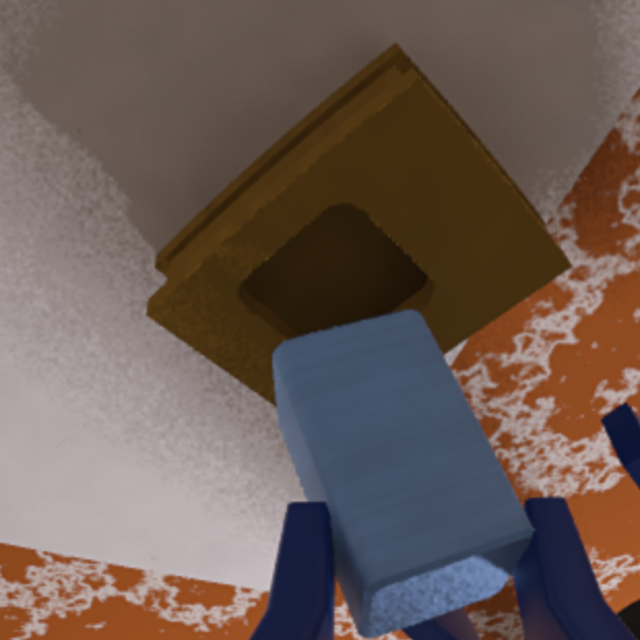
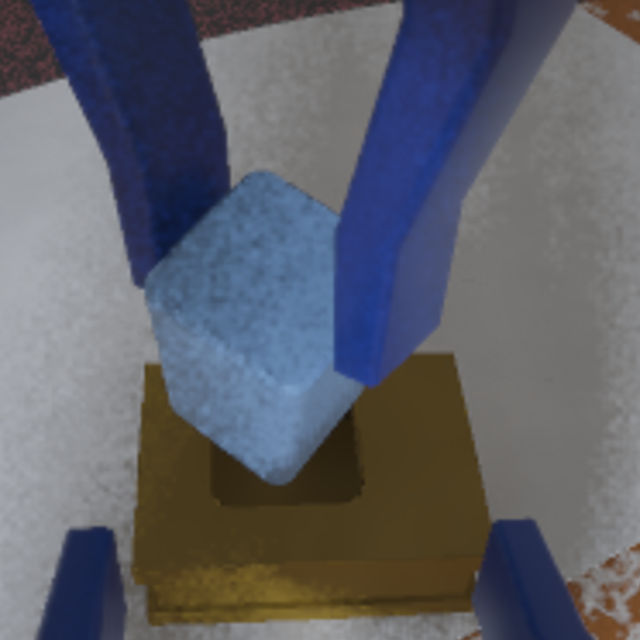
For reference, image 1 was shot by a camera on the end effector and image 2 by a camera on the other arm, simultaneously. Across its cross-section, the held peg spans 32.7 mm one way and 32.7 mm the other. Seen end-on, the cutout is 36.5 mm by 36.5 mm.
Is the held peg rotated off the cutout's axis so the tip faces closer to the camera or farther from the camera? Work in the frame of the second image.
Farther
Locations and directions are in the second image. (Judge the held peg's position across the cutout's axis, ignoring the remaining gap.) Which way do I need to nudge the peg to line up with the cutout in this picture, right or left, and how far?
Right, 4 mm
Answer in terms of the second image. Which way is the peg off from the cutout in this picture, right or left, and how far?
Left, 4 mm
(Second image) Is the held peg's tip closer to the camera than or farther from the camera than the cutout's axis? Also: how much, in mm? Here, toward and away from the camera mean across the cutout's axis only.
Closer, 4 mm
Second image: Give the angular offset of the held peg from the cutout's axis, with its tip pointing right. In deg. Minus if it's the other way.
-2
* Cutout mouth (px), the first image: x=338, y=292
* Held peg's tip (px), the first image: x=345, y=368
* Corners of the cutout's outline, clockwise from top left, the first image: x=228, y=294, x=345, y=195, x=443, y=293, x=332, y=375
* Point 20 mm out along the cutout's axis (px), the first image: x=346, y=343
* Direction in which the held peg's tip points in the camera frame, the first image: [-0.36, -0.84, 0.41]
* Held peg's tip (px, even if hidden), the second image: x=267, y=393
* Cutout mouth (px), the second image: x=285, y=441
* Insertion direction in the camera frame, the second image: [0.04, 0.53, 0.85]
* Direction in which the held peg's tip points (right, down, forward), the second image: [0.01, 0.22, 0.98]
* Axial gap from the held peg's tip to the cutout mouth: 22 mm
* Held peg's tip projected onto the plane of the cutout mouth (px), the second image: x=269, y=453
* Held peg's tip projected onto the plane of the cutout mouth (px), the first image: x=335, y=310
